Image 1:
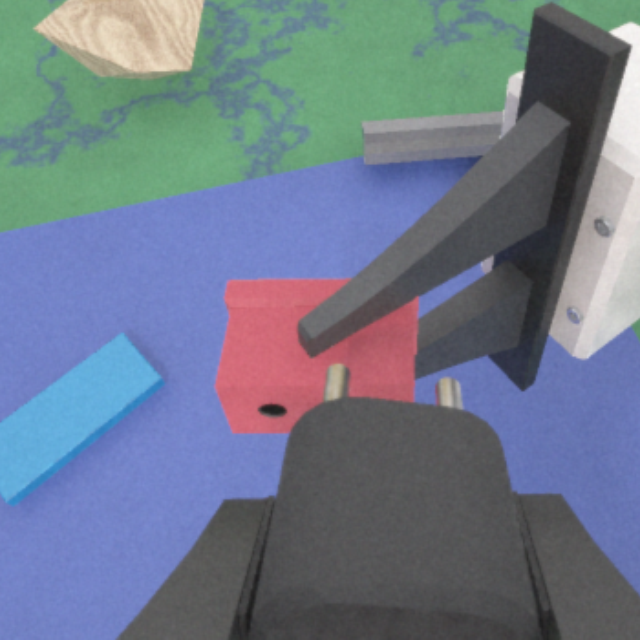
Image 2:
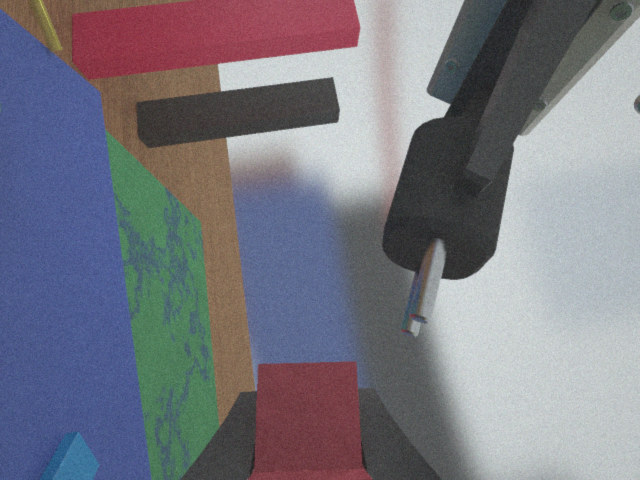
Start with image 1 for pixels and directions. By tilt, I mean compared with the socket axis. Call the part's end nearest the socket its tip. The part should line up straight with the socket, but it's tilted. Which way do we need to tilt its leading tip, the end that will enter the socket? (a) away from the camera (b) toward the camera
b
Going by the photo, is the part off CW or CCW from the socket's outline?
It's off 9° CW.
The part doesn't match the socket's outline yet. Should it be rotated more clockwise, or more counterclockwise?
It should be rotated more counterclockwise.
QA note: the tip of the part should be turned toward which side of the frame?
Left
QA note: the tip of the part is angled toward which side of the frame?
Right
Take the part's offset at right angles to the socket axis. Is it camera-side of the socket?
Yes.
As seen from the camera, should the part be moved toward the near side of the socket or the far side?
far
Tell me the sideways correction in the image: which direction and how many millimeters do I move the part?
Left, 13.6 mm
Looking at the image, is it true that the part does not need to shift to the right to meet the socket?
Yes
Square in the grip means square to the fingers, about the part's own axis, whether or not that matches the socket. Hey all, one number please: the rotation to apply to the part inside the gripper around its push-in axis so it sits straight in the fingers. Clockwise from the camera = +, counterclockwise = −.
-9°
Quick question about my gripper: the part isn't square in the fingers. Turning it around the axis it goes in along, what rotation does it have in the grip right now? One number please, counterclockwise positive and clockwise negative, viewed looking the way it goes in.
-9°
